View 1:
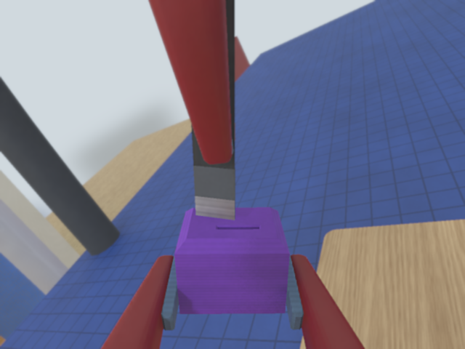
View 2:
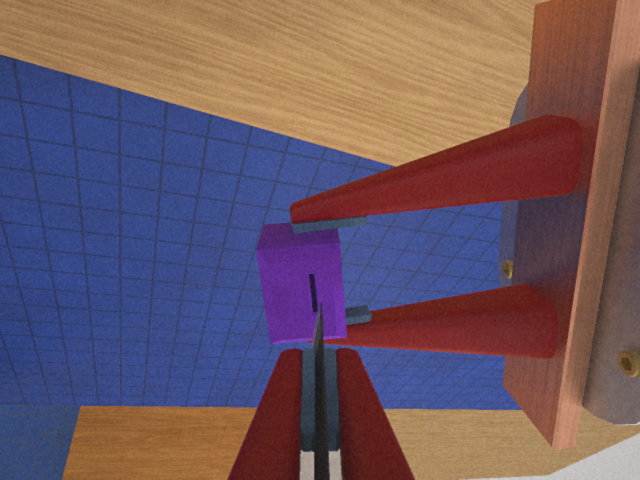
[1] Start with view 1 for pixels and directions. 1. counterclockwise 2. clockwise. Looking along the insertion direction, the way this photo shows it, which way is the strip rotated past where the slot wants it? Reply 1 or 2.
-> 2

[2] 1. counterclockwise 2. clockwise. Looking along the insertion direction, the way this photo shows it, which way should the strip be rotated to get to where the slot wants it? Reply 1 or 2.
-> 1

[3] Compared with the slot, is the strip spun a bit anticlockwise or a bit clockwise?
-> clockwise

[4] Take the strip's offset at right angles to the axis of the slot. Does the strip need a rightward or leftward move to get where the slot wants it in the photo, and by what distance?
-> Rightward, 4 mm

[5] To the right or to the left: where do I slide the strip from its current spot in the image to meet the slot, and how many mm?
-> To the right, 4 mm

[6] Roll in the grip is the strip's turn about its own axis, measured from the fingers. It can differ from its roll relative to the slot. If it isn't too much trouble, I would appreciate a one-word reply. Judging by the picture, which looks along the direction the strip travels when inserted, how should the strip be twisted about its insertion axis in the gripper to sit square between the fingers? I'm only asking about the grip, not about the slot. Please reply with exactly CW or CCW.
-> CCW
